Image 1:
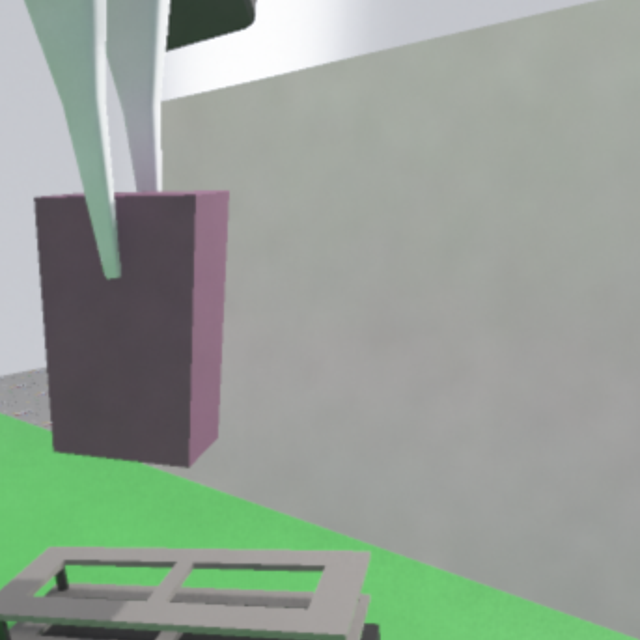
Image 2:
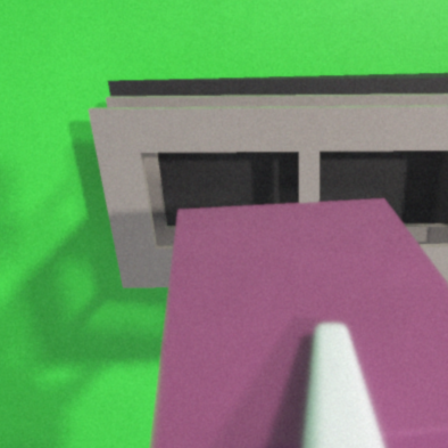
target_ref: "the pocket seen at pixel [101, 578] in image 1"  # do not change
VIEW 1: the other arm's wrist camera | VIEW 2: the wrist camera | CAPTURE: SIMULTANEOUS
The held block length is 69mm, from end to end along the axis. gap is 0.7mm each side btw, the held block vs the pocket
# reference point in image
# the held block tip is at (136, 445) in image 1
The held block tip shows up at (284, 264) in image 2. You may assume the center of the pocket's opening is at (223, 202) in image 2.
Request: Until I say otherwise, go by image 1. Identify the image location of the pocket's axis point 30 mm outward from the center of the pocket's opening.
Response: (87, 498)
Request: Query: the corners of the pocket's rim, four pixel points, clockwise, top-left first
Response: (25, 595), (64, 559), (177, 562), (146, 601)
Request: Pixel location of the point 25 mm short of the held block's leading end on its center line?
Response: (135, 364)
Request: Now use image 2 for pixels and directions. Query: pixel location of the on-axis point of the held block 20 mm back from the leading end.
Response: (296, 310)
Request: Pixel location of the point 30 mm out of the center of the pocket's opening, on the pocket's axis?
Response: (209, 244)
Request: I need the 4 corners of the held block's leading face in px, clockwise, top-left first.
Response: (177, 209), (384, 198), (374, 310), (192, 325)
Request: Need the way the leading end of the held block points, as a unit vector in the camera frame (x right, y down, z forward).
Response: [-0.14, -0.51, 0.85]
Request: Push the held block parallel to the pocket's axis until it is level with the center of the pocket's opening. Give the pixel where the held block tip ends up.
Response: (288, 193)
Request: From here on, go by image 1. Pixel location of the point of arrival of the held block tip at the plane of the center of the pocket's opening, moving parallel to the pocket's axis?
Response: (155, 577)
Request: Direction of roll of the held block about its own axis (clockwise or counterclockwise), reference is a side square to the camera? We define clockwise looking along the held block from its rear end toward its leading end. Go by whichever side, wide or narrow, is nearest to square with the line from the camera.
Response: clockwise
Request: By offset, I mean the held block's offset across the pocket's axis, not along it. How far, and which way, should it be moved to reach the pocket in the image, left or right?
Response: 18.9 mm left
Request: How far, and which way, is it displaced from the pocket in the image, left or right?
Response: 18.9 mm right
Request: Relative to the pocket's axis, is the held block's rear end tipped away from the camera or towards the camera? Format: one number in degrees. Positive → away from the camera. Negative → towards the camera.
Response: -4
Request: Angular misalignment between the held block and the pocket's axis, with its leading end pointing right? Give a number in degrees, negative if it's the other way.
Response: -7
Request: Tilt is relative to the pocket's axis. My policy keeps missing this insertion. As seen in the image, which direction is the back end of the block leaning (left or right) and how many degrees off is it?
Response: Right, 7 degrees
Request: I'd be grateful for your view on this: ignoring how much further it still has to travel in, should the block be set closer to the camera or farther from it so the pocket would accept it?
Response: farther
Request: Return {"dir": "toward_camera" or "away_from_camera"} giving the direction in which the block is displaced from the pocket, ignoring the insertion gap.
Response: {"dir": "toward_camera"}
